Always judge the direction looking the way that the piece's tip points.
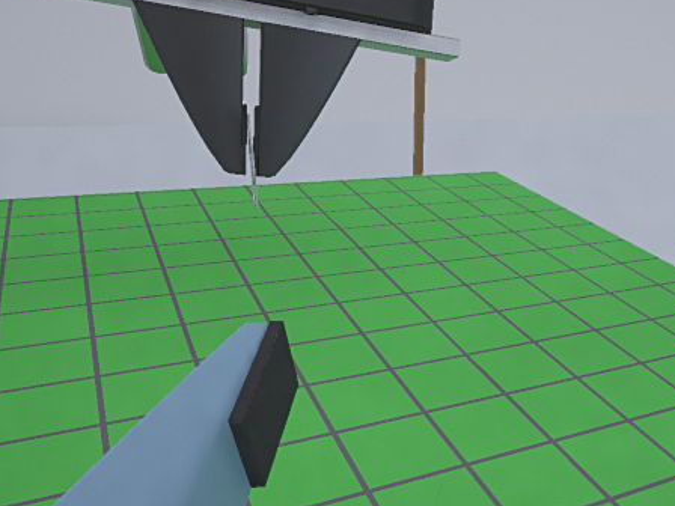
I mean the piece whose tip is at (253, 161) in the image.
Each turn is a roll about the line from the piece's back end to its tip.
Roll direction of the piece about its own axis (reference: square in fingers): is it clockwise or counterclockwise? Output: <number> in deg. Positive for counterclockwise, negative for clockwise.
-6.4
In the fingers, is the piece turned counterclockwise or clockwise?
clockwise
